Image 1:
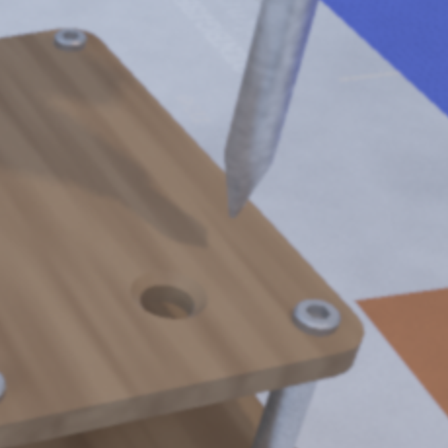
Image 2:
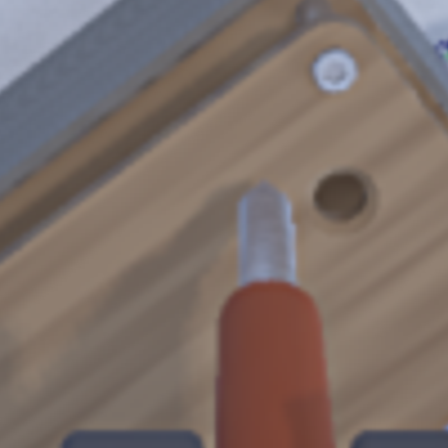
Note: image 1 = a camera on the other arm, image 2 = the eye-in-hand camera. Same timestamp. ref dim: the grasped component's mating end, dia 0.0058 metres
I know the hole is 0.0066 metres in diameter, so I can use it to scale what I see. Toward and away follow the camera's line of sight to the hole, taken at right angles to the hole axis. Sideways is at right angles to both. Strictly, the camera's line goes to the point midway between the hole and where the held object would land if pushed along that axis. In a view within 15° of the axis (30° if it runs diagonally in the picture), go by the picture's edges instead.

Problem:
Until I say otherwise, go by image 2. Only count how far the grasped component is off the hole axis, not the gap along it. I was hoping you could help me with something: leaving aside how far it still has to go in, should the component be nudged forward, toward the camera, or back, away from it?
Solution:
back
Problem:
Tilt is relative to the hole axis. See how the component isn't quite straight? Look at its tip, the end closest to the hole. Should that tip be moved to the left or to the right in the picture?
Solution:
Left
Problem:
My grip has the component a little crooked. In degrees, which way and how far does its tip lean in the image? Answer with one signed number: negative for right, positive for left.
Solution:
-2.6°
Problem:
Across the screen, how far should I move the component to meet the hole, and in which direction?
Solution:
8.4 mm to the right
